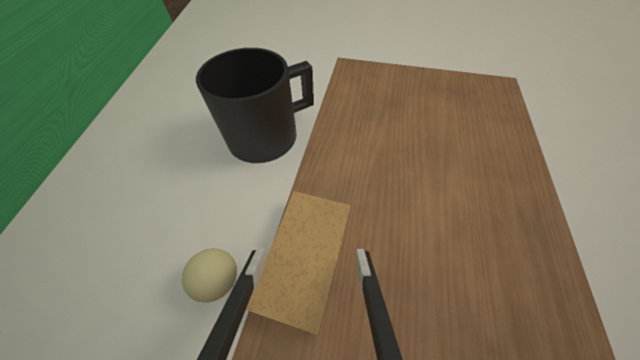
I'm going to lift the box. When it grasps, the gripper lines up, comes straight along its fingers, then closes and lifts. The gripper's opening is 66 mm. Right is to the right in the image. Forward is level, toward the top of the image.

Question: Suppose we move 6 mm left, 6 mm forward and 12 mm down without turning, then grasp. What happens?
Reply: It's held firmly, and lifts cleanly.

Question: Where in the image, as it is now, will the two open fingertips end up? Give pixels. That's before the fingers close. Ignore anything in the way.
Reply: (261, 253) and (346, 254)

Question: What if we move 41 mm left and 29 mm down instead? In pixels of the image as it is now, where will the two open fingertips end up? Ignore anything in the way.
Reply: (222, 266) and (302, 267)

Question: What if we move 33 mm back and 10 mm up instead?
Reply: (254, 306) and (362, 307)

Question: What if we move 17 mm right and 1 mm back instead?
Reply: (288, 258) and (379, 259)

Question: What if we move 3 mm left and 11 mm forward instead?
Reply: (263, 241) and (350, 242)
